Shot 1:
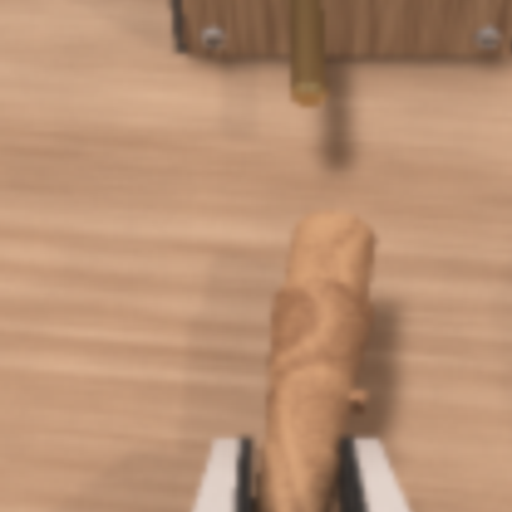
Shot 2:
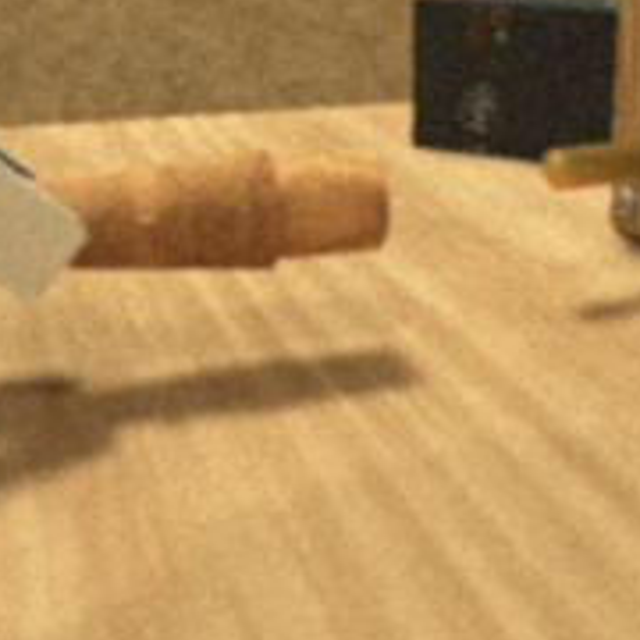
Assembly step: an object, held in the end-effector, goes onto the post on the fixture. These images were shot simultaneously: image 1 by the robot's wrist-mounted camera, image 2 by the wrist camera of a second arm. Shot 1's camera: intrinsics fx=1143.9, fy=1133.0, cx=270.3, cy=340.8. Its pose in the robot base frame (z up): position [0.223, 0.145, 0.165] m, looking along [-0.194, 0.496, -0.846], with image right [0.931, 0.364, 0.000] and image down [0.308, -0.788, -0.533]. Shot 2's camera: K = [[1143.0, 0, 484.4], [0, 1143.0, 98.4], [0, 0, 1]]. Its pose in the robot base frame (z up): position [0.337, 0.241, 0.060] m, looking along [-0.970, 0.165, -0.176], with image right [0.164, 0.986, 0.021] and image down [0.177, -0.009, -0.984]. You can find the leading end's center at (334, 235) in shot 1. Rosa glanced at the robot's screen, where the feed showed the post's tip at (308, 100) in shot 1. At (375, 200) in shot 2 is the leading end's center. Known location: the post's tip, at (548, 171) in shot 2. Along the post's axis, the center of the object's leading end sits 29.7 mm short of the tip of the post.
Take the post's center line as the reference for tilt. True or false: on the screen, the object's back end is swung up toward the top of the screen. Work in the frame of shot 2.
True
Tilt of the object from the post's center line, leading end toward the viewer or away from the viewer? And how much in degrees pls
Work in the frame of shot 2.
toward, 8°
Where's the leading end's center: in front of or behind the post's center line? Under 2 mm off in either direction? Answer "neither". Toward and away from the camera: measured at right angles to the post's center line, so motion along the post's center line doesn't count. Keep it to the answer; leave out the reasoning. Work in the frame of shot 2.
in front
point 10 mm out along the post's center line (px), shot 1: (309, 143)
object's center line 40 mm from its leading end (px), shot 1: (299, 459)
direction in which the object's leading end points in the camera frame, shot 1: [0.15, -0.83, 0.53]
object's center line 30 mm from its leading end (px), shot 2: (137, 218)
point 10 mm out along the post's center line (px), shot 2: (490, 179)
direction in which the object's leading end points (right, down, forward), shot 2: [0.93, -0.04, 0.37]
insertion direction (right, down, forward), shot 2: [0.86, -0.07, 0.51]
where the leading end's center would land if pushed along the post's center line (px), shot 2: (562, 176)
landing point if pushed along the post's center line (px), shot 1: (329, 99)
